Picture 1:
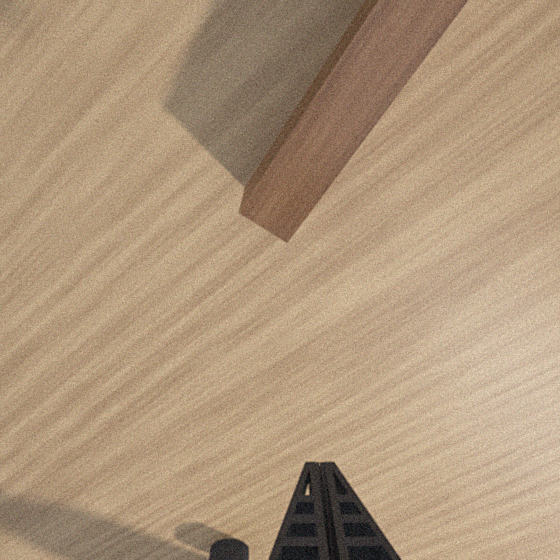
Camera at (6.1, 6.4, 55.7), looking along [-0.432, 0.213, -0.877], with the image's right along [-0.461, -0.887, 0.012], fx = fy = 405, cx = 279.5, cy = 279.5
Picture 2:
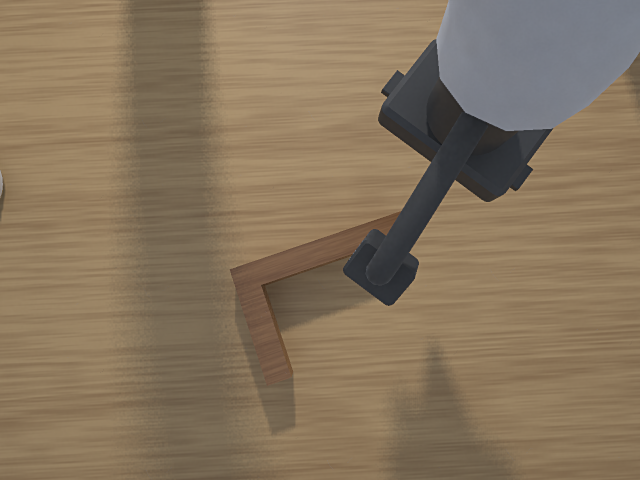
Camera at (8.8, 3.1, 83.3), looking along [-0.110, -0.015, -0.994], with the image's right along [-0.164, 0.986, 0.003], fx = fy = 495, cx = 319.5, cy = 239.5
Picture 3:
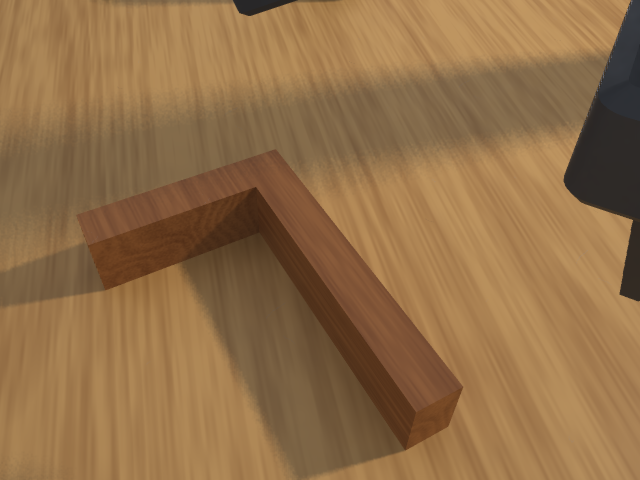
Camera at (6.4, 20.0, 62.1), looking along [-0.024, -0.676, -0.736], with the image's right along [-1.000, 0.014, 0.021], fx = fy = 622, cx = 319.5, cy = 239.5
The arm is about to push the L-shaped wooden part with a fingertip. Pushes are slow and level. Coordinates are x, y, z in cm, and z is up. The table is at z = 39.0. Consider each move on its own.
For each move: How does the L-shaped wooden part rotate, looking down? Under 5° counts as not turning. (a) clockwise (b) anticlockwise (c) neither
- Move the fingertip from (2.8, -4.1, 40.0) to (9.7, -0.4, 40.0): b
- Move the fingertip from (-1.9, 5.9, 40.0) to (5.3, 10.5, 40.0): a
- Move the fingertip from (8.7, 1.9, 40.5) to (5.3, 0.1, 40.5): c
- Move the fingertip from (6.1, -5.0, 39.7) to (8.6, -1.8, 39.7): b
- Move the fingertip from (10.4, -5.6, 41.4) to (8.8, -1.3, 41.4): c
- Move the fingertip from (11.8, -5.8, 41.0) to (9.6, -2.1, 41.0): c
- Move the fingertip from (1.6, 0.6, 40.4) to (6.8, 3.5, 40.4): a
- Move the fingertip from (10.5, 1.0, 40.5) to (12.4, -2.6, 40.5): a
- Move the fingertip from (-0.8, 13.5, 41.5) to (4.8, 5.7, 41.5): c
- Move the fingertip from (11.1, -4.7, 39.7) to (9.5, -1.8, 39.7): c
